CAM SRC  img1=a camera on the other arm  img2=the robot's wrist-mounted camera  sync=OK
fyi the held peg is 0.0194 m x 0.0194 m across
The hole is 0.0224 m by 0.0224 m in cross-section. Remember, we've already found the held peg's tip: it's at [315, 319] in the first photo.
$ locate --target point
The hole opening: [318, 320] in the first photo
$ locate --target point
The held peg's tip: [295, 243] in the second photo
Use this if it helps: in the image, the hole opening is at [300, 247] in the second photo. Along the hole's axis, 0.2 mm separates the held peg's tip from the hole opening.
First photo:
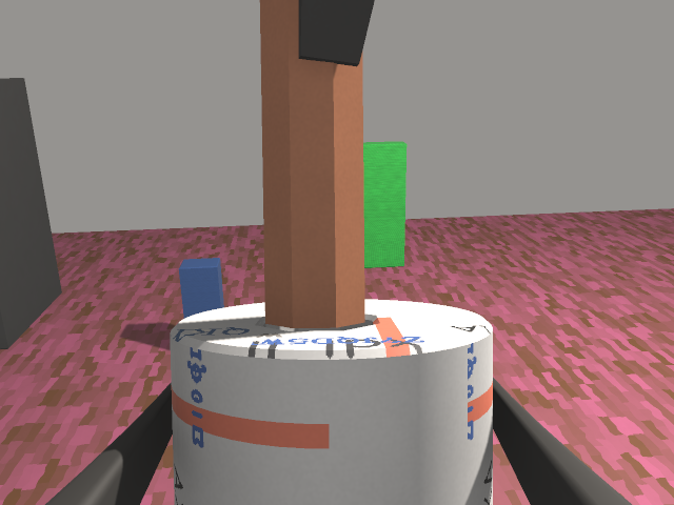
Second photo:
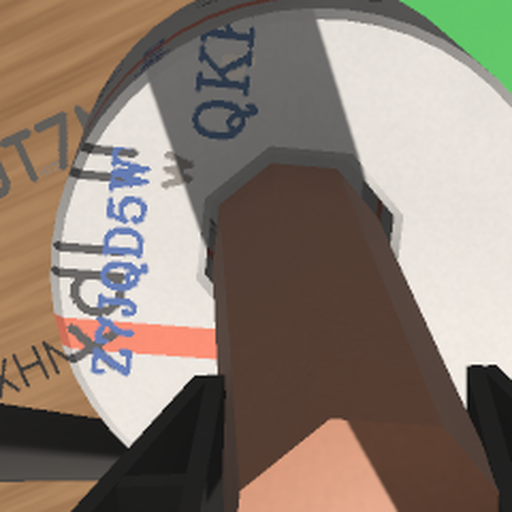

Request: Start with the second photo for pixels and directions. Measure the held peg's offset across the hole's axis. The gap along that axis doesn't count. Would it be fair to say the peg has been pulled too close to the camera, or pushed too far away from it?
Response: pulled
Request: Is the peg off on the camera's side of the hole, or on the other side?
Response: the camera's side
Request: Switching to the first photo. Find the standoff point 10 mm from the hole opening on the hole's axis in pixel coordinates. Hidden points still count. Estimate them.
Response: [317, 270]
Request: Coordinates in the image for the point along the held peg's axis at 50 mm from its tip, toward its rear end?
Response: [312, 68]
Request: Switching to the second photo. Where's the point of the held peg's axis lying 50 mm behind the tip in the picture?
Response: [335, 409]
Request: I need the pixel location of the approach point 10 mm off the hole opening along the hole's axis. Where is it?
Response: [306, 272]
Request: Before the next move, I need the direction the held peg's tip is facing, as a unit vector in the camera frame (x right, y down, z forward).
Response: [-0.10, -0.13, 0.99]
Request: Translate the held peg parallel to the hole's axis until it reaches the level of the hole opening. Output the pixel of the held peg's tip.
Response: [295, 243]
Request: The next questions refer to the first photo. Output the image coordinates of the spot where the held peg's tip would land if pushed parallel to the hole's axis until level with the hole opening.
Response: [315, 320]
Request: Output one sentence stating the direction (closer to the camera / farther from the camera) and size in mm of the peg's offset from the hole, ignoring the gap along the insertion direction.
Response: The peg is 1 mm closer to the camera.
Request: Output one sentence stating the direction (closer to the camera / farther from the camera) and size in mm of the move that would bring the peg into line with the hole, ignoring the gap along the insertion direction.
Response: Move it 1 mm farther from the camera.
